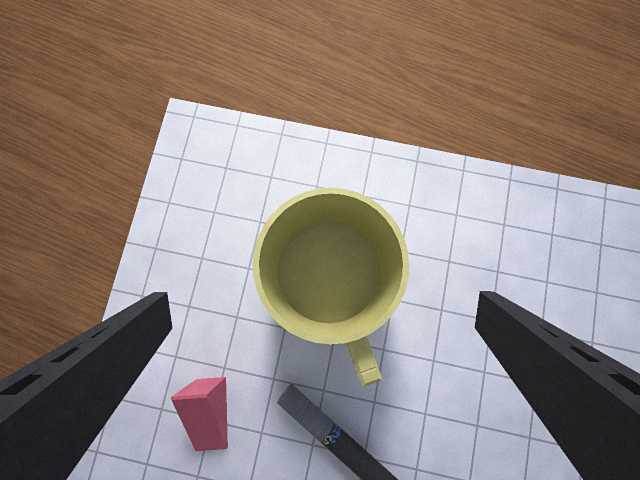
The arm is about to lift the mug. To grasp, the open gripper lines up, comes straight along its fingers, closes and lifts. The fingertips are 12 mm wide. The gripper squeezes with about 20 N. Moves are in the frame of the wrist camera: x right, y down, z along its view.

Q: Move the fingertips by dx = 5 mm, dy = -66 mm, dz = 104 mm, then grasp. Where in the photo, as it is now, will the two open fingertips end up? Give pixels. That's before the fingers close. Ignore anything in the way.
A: [255, 166] and [402, 165]

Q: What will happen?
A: The fingers miss it, and close on air.
